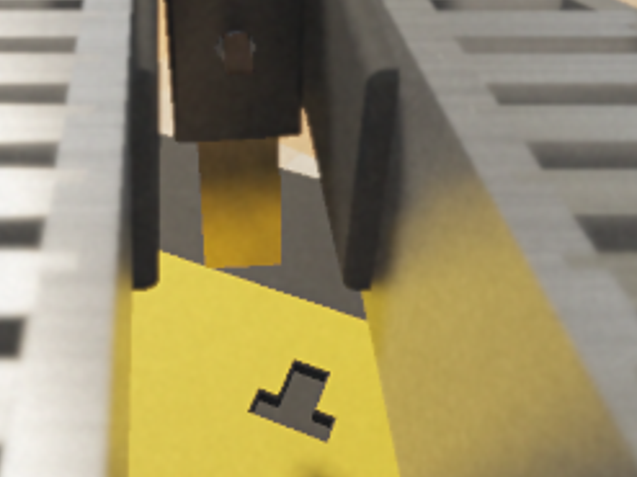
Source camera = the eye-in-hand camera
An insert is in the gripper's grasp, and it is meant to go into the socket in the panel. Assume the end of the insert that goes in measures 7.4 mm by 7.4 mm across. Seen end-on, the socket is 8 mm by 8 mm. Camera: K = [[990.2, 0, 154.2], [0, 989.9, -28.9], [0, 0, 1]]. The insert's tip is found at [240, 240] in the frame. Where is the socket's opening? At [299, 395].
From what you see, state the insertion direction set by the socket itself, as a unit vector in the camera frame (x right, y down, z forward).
[0.00, 0.89, 0.46]

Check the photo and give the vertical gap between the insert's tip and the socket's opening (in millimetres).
18 mm

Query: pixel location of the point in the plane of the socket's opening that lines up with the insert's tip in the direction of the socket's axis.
[233, 364]

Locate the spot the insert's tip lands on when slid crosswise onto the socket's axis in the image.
[312, 269]

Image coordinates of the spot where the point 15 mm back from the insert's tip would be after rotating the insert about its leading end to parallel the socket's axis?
[247, 118]

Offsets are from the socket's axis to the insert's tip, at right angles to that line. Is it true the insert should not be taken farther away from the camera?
Yes

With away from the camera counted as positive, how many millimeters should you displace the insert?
-3 mm

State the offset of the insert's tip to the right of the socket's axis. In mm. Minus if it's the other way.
-7

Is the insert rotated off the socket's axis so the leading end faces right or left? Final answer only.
right

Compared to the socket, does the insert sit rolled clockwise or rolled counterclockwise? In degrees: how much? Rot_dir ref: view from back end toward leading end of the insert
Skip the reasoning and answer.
counterclockwise, 25 degrees

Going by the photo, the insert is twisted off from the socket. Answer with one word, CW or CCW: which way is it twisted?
CCW
